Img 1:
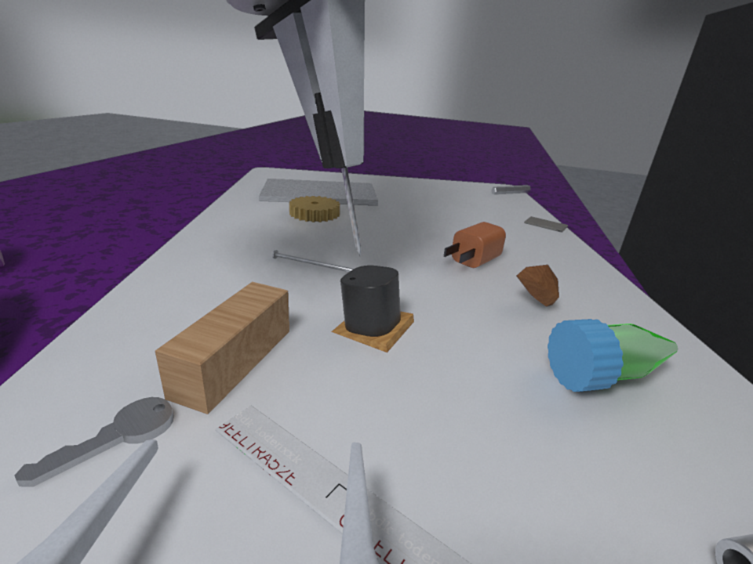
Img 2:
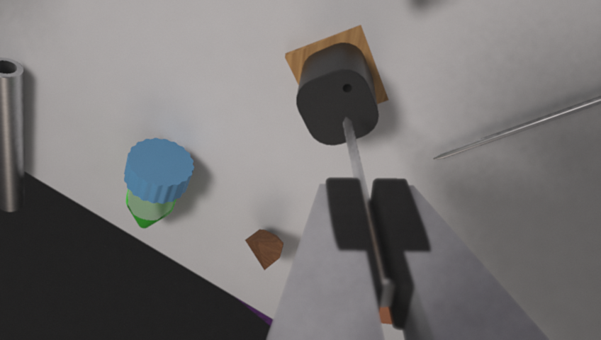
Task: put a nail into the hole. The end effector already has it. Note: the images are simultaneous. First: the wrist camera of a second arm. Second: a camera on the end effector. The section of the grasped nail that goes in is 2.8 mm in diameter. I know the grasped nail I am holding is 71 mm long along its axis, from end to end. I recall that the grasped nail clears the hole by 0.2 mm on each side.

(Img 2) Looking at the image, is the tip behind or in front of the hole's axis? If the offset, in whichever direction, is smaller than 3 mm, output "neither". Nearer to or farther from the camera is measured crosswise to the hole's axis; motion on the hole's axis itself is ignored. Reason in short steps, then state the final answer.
Img 2: tip at [346, 117], hole at [347, 88]
Img 1: tip at [360, 256], hole at [352, 278]
Let g be the gap along the axis, d the offset away from img 2's camera, and s the offset to the right in img 2
s ≈ -0.6 mm
In img 2 it looks 9.2 mm out along the axis: 0.42 g + 0.91 d = 9.2
In img 1 it looks 10.6 mm out along the axis: 0.92 g + 0.23 d + 0.3 s = 10.6
Solving: g = 10.4 mm, d = 5.3 mm
Answer: Behind
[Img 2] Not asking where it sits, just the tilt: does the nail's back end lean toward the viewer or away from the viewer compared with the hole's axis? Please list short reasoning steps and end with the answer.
If it were straight, the nail would be seen about 29° from end-on
It's seen about 26° from end-on
Its back end leans 29 - 26 = 3° toward the viewer, so its tip points away from the viewer
Answer: Toward
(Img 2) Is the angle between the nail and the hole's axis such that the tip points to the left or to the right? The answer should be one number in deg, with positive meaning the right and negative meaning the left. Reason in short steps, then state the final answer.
Tip at [346, 117]
50 mm back along its center line: [367, 217]
If it were straight, that would be at [348, 225]
The difference has a component of 19.4 px to the right
At about 4.58 px/mm, that's 19.4 / 4.58 = 4.2 mm
Its back end leans asin(4.2 / 50) = 5° that way, so its tip points to the left
Answer: -5
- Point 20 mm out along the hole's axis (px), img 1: [348, 239]
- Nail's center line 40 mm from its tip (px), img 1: [345, 173]
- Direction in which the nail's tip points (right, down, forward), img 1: [0.15, 0.92, 0.36]
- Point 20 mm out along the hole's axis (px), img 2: [348, 116]
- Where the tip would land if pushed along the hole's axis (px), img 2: [345, 102]
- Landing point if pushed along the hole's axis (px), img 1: [361, 275]
